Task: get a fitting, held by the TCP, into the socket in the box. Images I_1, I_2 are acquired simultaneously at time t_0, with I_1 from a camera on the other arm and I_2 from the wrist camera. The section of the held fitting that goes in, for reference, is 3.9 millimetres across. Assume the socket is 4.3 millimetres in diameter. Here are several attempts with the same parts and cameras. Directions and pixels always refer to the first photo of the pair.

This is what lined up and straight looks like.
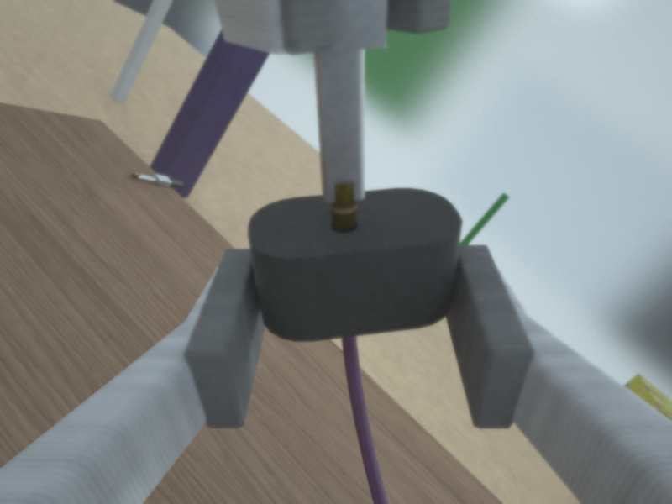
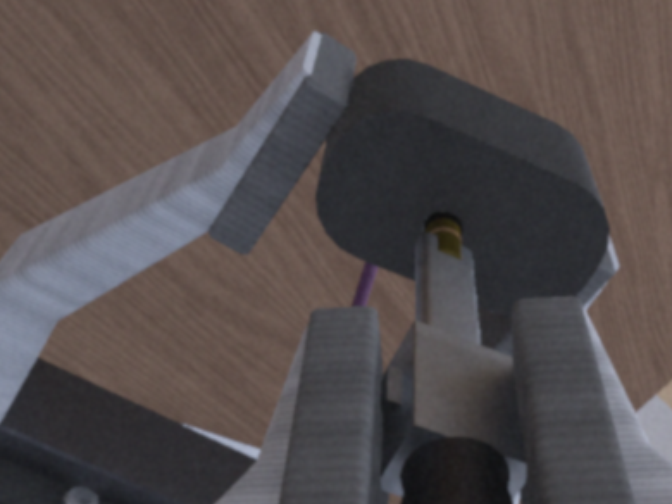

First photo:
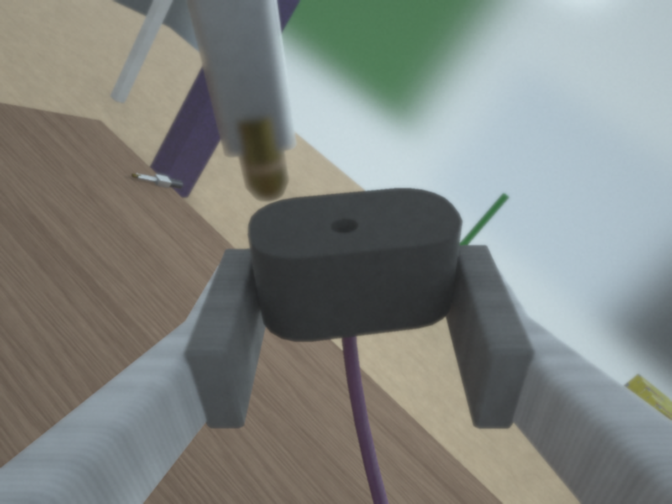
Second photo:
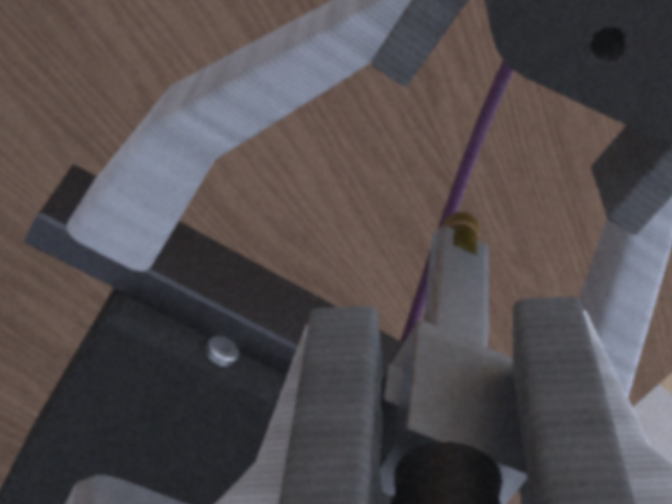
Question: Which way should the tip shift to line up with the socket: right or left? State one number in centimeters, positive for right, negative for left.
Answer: 0.84
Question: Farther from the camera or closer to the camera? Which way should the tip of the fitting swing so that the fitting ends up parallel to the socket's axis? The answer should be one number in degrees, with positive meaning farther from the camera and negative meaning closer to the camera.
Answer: -4

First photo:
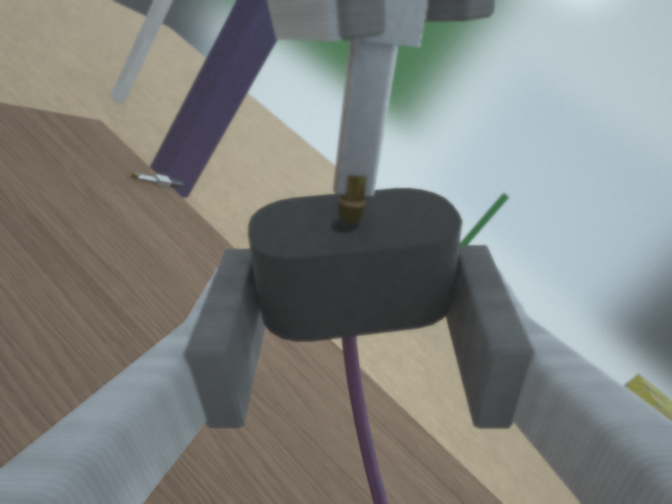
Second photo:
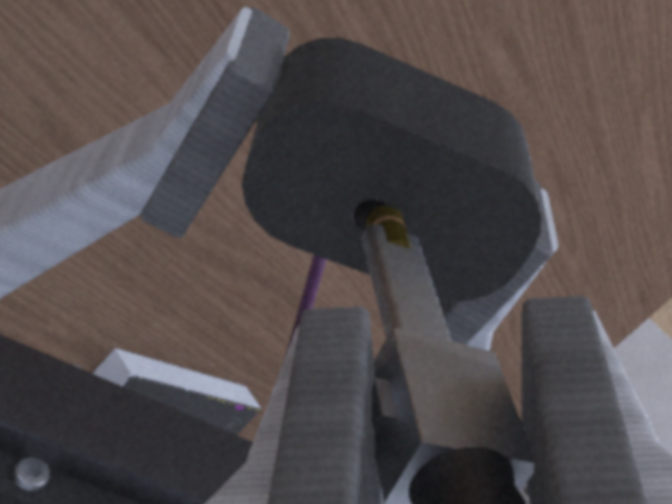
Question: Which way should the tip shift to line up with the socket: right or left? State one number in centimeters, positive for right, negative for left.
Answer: -0.08
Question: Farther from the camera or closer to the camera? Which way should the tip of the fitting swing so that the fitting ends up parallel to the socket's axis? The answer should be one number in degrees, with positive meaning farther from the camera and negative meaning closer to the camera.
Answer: 6
